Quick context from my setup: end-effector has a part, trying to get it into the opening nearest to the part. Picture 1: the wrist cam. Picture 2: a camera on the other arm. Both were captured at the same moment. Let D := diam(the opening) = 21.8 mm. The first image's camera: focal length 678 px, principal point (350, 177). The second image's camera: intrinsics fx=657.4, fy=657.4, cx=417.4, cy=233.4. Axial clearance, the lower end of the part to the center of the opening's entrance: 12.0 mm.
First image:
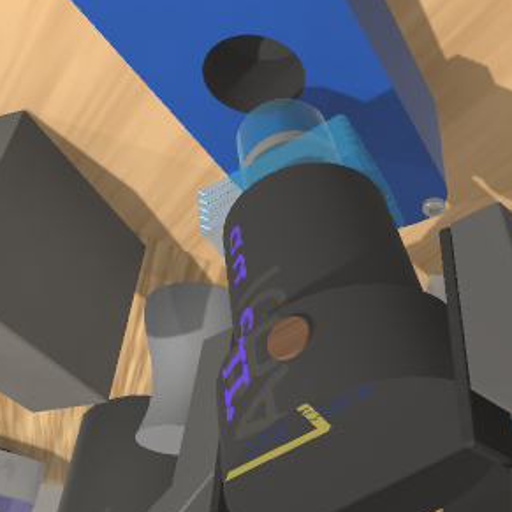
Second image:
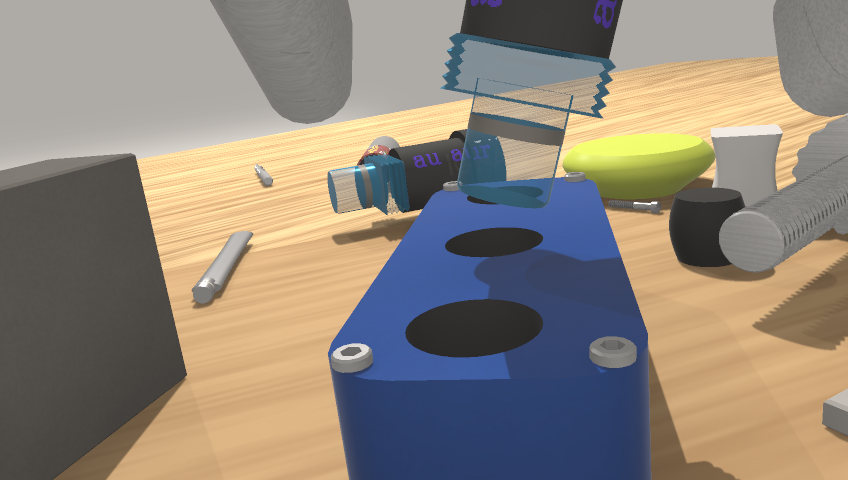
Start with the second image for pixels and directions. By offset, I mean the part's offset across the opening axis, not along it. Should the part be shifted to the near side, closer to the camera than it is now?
No

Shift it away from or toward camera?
Away

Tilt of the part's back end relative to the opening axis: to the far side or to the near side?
far side

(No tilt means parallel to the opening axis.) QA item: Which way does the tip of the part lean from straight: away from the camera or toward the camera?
The tip leans 2.8° toward the camera.

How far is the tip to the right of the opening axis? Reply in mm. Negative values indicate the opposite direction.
+3
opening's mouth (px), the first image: (254, 76)
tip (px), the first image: (282, 136)
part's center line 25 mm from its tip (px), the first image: (303, 213)
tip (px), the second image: (501, 196)
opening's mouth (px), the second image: (493, 241)
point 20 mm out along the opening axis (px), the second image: (485, 152)
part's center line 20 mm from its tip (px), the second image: (522, 98)
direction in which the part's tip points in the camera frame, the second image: [-0.17, 0.95, 0.25]
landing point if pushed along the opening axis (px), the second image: (506, 251)
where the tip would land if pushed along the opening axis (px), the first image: (286, 97)

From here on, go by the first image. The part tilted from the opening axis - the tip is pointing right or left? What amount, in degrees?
left, 10.7°
